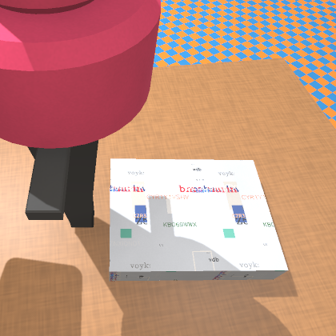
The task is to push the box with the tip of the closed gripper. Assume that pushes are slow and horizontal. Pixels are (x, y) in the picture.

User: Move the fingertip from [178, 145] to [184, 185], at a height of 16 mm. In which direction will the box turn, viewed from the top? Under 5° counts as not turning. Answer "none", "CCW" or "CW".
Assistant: none
